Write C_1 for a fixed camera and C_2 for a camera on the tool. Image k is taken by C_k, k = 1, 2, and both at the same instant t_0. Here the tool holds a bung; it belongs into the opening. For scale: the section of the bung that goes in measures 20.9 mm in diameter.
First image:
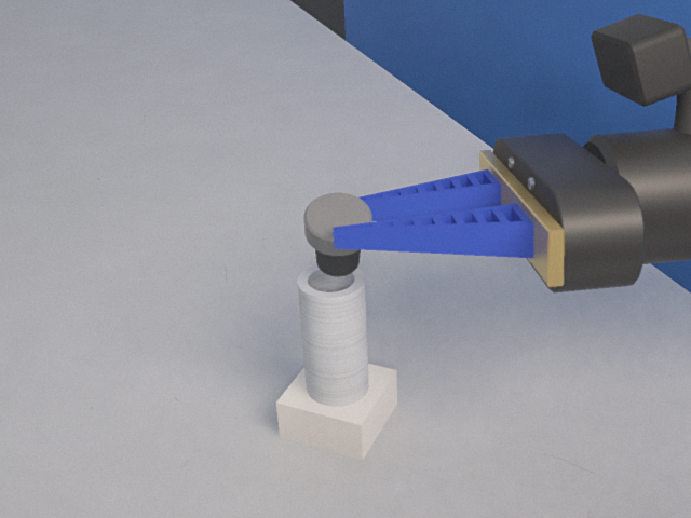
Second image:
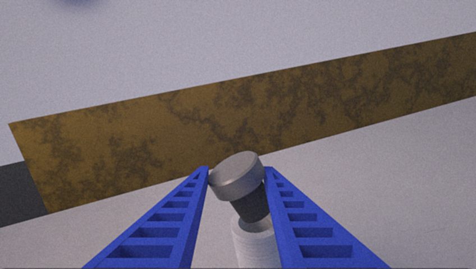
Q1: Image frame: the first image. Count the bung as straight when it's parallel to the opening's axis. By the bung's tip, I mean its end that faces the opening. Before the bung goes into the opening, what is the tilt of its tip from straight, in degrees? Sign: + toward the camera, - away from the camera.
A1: -18.4°
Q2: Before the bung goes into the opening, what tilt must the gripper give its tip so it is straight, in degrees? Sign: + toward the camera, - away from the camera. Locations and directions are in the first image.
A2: +18.4°
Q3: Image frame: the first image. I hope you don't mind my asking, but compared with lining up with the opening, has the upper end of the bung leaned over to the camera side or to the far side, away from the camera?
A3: Camera side
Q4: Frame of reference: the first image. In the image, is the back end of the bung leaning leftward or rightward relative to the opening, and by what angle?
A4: Rightward, 2.1°
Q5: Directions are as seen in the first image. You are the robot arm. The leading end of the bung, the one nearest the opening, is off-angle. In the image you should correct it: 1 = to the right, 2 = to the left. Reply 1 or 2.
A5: 1
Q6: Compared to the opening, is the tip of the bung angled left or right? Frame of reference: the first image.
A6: Left.
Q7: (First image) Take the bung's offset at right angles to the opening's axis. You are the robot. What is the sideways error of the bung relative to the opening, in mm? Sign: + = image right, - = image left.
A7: +4 mm
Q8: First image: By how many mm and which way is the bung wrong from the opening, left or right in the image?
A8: 4 mm right
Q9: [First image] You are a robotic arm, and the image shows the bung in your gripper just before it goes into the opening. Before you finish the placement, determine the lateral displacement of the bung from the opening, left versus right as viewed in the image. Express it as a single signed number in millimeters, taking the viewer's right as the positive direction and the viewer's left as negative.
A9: +4 mm
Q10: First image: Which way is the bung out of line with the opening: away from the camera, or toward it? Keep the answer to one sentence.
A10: It is out of line away from the camera.
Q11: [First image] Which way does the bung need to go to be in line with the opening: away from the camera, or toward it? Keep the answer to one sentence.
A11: It needs to go toward the camera.
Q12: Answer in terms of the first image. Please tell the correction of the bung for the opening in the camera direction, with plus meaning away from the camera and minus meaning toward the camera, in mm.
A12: -1 mm
